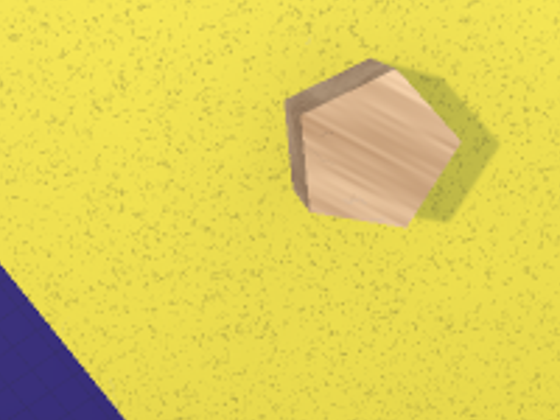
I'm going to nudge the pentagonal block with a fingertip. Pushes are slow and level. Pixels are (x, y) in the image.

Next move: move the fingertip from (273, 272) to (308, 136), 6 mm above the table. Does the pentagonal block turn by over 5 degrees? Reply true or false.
true

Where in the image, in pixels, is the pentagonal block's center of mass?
(362, 144)
